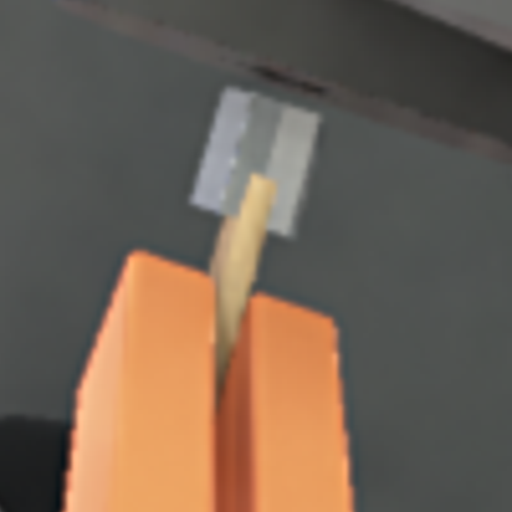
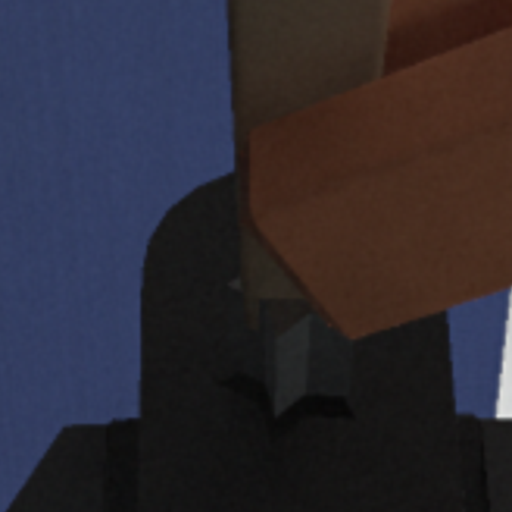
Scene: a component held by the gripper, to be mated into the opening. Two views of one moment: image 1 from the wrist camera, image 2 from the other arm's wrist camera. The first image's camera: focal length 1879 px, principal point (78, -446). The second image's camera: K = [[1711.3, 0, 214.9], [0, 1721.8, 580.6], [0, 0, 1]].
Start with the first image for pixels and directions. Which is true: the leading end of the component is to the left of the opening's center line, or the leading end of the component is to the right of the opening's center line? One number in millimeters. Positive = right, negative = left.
0
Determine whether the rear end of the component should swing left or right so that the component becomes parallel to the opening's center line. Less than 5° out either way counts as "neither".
neither
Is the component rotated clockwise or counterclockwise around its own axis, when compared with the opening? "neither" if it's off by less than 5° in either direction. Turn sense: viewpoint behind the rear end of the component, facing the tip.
neither
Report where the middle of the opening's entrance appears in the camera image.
(286, 80)
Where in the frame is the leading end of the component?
(279, 104)
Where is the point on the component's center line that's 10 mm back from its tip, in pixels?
(237, 251)
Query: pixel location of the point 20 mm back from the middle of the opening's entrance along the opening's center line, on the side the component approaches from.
(200, 380)
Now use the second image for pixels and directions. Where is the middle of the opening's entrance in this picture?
(292, 382)
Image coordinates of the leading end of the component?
(293, 366)
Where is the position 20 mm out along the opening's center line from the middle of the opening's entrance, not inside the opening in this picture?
(302, 156)
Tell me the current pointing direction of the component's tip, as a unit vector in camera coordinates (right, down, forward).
[0.02, 0.46, 0.89]
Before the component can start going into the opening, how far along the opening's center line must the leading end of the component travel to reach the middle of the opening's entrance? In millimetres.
2 mm
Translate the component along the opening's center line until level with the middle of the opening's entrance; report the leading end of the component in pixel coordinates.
(292, 382)
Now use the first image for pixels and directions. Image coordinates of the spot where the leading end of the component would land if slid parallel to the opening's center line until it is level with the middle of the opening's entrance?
(286, 80)
